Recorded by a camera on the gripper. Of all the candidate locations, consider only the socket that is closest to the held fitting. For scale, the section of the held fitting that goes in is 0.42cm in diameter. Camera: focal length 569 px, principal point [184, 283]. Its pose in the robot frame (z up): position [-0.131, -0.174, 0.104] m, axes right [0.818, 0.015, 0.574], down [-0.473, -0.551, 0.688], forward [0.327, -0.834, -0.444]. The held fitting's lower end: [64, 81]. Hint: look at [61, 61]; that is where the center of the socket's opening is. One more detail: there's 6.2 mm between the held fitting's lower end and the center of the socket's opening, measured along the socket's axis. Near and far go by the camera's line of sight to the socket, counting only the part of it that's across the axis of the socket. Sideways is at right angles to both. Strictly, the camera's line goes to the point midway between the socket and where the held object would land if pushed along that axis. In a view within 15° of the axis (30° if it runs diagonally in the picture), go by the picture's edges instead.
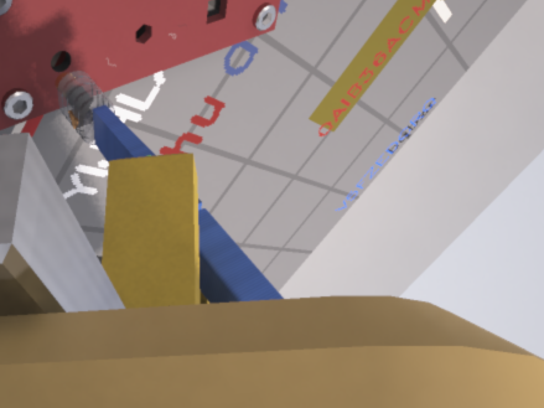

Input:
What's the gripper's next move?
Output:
Move the held fitting 2.2 mm right and 1.3 mm to the far side. Then push it straight in.

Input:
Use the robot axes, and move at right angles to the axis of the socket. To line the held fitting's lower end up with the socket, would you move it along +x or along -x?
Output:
+x

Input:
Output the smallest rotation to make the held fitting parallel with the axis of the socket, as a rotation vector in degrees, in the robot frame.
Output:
[-1, 2, 0]

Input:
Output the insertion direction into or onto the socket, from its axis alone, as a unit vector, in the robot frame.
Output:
[0.00, 0.00, -1.00]

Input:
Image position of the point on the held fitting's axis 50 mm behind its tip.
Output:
[204, 251]

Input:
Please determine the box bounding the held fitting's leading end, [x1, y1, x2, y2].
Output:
[54, 71, 73, 90]

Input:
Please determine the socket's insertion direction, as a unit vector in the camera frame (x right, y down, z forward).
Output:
[-0.57, -0.69, 0.44]

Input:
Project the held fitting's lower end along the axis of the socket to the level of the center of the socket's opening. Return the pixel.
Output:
[49, 65]
